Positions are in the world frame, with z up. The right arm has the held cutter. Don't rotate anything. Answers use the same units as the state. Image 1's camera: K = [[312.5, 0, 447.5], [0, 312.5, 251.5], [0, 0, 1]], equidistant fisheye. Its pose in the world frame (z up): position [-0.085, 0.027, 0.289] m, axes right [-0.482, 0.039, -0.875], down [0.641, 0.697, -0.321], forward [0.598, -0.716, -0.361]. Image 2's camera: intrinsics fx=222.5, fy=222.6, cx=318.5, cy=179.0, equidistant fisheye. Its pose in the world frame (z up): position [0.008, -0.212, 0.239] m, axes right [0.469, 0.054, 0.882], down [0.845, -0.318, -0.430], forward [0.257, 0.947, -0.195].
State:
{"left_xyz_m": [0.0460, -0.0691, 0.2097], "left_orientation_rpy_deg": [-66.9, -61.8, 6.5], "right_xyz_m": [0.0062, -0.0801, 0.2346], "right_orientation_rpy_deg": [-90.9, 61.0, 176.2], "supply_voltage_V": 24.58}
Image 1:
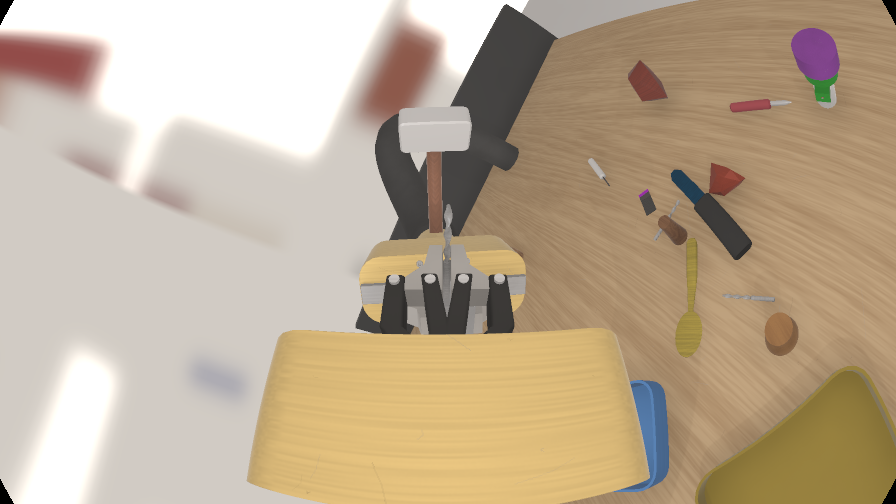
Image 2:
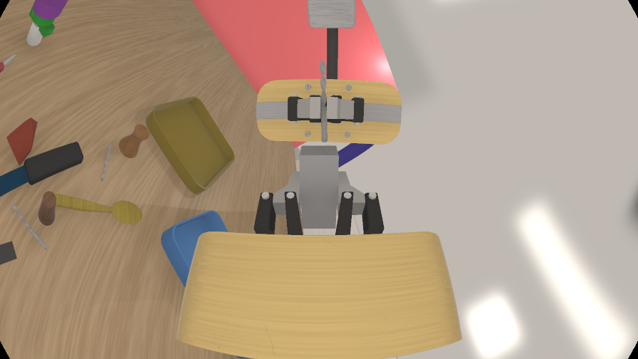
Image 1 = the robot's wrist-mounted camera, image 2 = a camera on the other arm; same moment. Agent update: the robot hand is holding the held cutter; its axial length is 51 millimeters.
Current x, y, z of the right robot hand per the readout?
[0.0062, -0.0801, 0.2346]
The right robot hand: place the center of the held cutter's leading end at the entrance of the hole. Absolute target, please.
[0.0067, -0.0839, 0.2264]
